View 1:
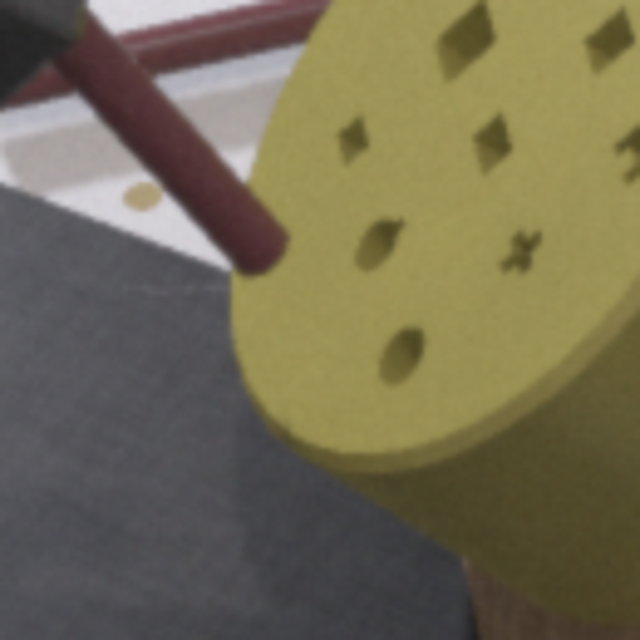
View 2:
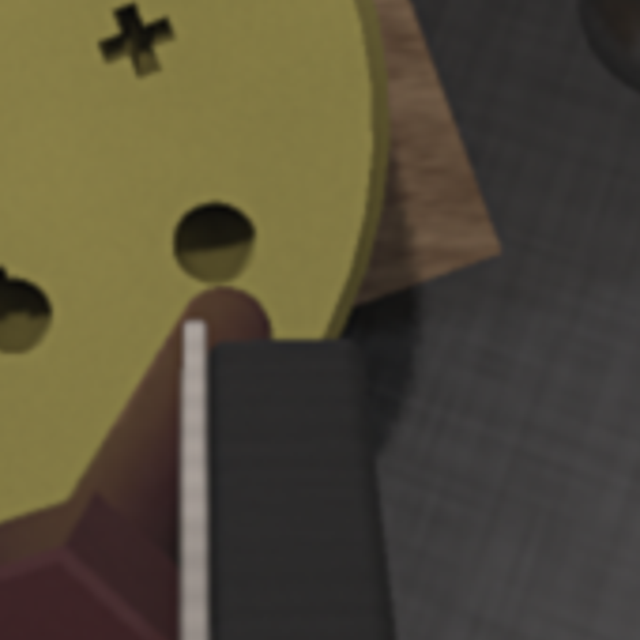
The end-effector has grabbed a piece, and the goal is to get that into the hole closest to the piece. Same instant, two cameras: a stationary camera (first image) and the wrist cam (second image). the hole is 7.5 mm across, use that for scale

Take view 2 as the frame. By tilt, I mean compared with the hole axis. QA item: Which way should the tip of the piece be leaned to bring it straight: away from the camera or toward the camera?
The tip should be leaned 9° toward the camera.
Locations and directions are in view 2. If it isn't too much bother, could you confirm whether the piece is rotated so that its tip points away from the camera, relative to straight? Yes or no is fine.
Yes
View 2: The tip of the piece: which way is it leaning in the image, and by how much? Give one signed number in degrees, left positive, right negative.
-8°
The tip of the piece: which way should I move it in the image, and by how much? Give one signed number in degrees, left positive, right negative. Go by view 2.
8°
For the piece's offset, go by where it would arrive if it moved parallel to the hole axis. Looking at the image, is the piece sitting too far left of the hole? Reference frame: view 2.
No
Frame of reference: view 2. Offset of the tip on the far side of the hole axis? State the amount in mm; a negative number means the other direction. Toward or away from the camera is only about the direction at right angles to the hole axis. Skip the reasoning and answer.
-2.5
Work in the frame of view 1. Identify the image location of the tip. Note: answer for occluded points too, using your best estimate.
[267, 256]
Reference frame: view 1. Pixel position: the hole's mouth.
[401, 356]
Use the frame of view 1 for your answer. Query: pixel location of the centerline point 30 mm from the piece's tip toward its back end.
[116, 88]
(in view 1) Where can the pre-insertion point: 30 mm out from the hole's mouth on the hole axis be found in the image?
[219, 237]
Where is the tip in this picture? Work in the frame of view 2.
[226, 331]
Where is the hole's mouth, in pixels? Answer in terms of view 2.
[215, 243]
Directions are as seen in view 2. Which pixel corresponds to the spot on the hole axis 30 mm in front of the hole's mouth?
[217, 392]
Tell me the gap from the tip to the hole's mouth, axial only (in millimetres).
24.7 mm
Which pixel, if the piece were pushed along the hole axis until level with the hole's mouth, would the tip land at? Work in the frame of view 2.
[223, 215]
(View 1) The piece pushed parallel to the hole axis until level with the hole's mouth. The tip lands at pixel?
[416, 354]
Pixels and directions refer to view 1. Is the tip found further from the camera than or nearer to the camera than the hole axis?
Nearer
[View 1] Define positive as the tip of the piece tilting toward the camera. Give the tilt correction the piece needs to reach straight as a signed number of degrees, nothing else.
2
